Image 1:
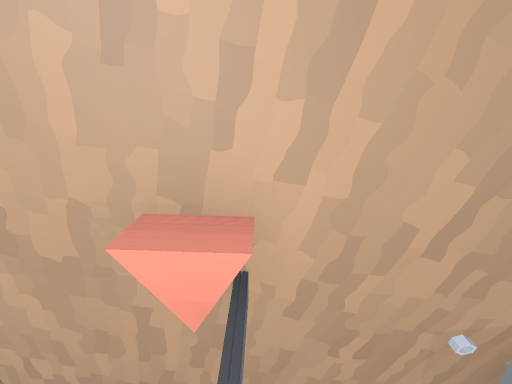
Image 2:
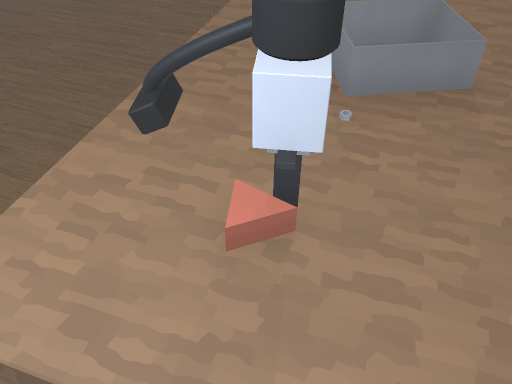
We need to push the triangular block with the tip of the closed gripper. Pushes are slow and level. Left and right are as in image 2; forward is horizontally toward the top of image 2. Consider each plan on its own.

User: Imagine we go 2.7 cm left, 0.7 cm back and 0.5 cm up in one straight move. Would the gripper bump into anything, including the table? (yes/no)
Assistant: yes

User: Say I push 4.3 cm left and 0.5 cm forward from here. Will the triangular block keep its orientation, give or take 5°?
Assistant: No

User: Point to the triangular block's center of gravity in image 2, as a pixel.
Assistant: (252, 215)

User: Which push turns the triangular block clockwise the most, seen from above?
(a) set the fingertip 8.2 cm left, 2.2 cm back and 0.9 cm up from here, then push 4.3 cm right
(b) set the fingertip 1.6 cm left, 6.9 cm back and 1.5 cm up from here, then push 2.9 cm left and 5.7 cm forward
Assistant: (b)

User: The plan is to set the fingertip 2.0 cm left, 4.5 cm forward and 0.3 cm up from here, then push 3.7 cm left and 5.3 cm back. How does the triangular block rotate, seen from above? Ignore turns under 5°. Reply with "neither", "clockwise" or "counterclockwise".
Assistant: counterclockwise

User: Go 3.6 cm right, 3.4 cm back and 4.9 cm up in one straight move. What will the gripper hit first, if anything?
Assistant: Nothing

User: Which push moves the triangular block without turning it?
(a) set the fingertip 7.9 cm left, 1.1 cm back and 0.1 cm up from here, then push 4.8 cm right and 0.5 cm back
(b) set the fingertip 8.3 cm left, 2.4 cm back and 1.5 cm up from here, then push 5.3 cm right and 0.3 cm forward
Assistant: (b)

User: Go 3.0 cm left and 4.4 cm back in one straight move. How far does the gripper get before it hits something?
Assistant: About 0.7 cm

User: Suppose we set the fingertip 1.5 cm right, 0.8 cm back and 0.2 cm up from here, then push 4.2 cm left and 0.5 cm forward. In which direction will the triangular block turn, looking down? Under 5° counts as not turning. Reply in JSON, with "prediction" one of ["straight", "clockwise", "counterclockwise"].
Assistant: {"prediction": "counterclockwise"}

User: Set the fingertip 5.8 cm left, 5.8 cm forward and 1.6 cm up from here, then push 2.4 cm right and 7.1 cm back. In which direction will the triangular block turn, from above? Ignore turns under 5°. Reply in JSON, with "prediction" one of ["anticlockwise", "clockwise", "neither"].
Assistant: {"prediction": "anticlockwise"}

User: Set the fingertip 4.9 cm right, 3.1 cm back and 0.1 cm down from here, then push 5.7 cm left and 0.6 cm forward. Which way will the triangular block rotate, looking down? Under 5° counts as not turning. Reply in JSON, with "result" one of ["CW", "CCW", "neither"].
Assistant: {"result": "neither"}

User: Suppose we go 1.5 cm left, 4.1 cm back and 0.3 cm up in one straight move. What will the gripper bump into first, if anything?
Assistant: The triangular block

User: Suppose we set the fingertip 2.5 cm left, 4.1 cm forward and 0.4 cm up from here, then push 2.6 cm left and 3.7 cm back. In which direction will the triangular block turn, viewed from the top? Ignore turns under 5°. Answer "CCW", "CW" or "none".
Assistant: CCW
